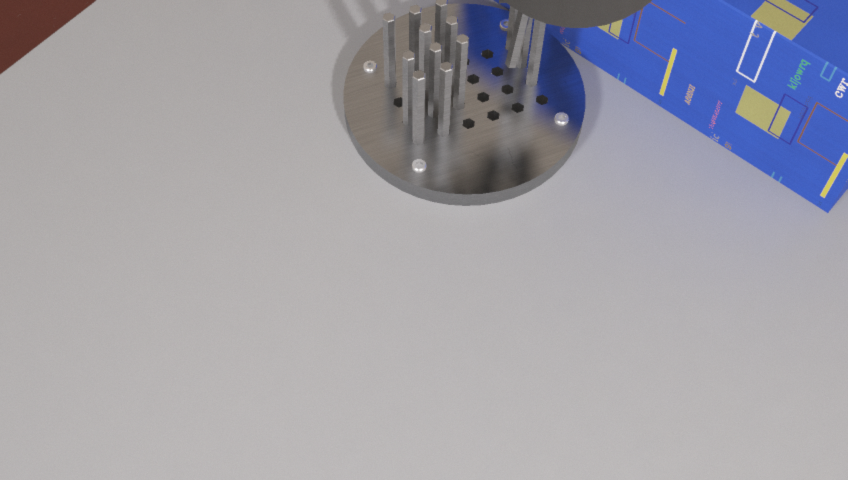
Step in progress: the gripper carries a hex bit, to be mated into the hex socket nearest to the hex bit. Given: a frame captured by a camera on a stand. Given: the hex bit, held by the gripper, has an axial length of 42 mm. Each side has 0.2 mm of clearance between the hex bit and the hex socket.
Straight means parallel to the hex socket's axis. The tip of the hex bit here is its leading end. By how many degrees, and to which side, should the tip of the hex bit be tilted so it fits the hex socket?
5.2° to the right
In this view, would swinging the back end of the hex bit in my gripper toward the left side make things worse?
No
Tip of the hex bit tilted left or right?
Left
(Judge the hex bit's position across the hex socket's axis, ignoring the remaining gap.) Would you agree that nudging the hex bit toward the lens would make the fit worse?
No
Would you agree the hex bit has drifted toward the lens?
No
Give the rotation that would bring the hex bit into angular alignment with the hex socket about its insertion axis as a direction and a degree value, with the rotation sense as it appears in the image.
anticlockwise 17.1 deg
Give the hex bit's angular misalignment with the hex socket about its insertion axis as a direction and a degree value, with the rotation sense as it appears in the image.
clockwise 17.1 deg
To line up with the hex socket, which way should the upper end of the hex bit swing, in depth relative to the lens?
Toward the lens
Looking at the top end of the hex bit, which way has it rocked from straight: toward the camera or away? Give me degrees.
Away from the camera, 3.7°
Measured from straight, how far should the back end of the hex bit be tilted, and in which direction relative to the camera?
3.7°, toward the camera
